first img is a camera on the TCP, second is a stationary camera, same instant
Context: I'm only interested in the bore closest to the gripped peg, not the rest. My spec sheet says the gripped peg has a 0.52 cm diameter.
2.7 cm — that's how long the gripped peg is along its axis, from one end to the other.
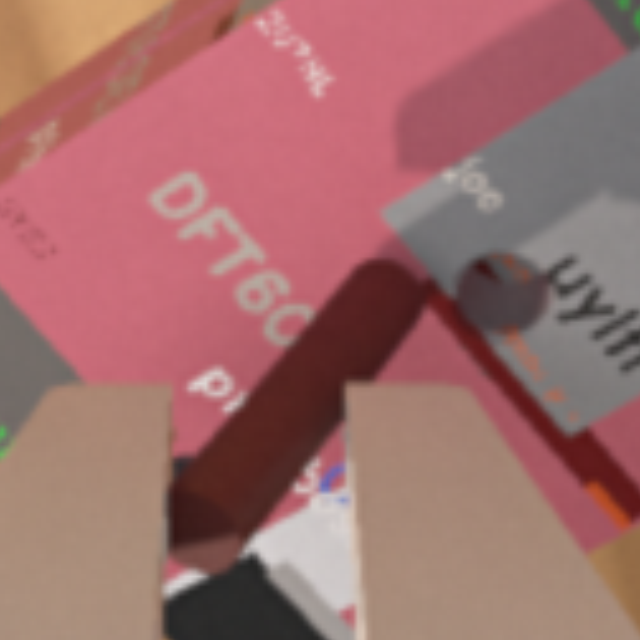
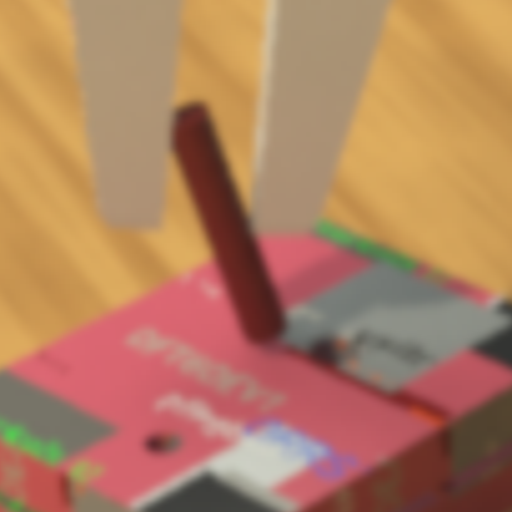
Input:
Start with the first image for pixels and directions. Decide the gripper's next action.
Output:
Swing the gripped peg's rear end 16° right, pivoting on its tip. Move the gripped peg 7 mm right. Then push it straight in.
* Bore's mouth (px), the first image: (503, 298)
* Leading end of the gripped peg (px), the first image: (385, 295)
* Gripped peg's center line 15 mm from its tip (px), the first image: (288, 417)
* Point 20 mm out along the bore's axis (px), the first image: (482, 483)
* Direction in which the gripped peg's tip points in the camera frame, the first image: [0.41, -0.25, 0.88]
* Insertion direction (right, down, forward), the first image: [0.15, -0.29, 0.95]
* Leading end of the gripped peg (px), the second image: (266, 330)
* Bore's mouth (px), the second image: (334, 347)
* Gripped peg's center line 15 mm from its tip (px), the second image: (222, 213)
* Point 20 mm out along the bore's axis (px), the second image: (327, 182)
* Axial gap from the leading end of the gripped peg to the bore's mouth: 2 mm
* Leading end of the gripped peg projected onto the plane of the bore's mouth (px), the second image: (267, 348)
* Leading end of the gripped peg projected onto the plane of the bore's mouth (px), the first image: (389, 276)
